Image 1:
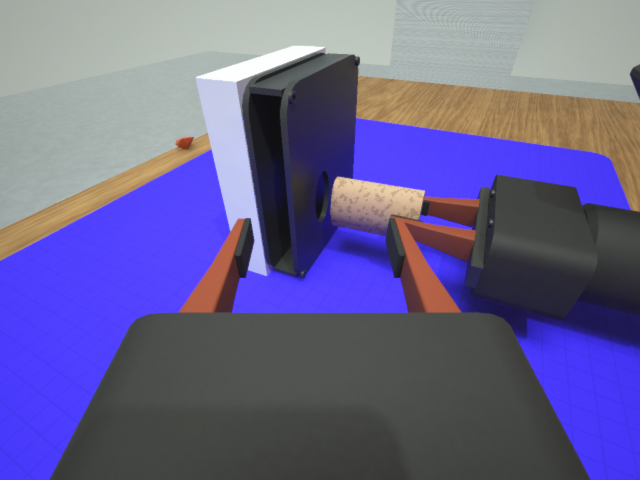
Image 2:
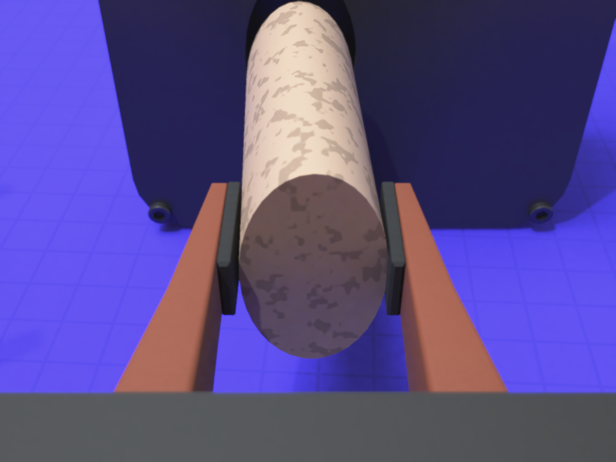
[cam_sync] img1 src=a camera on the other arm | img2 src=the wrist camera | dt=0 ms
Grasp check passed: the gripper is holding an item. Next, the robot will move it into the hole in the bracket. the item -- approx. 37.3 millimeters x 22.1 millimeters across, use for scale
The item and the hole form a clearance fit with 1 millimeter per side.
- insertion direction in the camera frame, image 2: [0.00, -0.64, 0.77]
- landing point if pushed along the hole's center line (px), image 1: (322, 199)
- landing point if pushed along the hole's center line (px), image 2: (300, 65)
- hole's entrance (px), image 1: (322, 197)
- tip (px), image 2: (300, 88)
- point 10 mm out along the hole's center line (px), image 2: (300, 82)

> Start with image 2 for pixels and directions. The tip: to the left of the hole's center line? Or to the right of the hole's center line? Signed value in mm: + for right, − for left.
0.0

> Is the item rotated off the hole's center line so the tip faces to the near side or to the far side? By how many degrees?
0°

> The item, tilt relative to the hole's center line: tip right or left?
left
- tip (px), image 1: (336, 202)
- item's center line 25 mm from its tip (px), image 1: (371, 208)

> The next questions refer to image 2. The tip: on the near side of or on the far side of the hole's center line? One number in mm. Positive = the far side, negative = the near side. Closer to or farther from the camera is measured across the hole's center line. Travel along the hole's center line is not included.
1.3

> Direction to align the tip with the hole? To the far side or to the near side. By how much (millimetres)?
1.3 mm to the near side
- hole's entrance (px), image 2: (300, 59)
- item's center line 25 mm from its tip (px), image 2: (305, 156)

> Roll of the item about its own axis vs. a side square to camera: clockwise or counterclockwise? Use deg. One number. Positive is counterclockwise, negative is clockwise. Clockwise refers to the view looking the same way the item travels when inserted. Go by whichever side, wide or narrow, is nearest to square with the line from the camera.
-3

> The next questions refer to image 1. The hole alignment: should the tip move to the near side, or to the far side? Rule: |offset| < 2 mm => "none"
none

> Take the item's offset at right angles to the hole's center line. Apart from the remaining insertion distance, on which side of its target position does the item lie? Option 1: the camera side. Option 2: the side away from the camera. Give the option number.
2
